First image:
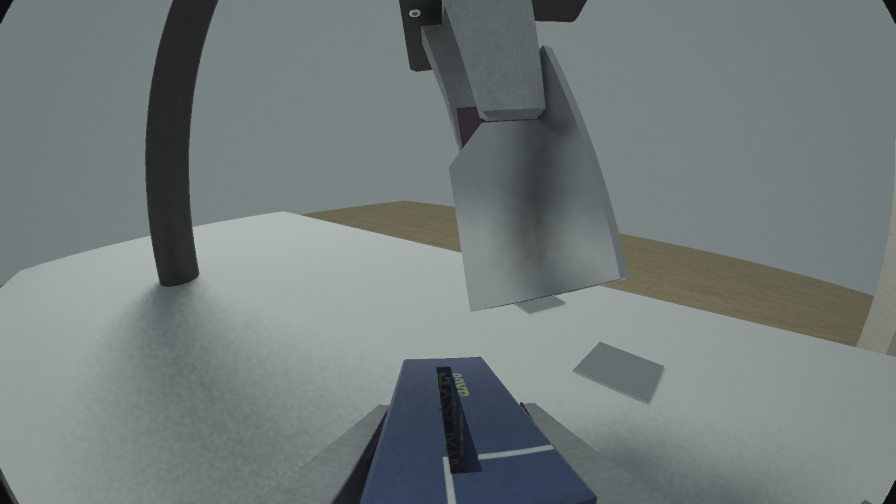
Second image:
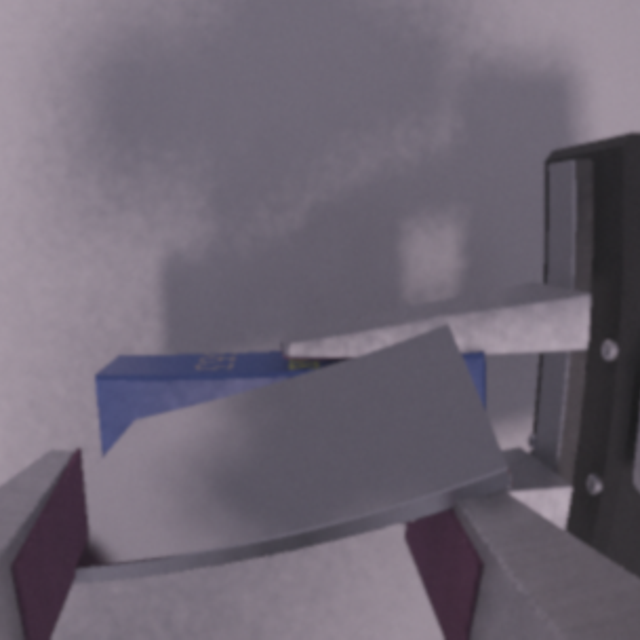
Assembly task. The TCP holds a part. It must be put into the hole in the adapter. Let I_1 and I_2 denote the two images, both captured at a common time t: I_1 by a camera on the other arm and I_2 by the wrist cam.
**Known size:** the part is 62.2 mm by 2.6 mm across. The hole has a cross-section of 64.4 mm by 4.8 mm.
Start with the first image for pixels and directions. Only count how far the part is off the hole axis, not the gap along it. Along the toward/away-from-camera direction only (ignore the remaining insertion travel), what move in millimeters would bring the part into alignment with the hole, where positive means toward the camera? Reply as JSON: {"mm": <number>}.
{"mm": 6}

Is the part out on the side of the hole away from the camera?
Yes

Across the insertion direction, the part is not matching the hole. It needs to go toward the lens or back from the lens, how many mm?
Toward the lens, 6 mm.

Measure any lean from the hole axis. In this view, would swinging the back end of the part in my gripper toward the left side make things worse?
Yes

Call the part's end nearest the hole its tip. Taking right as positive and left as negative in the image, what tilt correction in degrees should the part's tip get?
-7°

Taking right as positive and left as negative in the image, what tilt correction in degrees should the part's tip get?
-7°

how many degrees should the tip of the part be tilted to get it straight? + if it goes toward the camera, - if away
-5°

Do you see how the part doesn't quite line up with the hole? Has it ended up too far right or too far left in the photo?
It's ended up too far right.

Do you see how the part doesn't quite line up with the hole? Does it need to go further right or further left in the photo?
It needs to go further left.
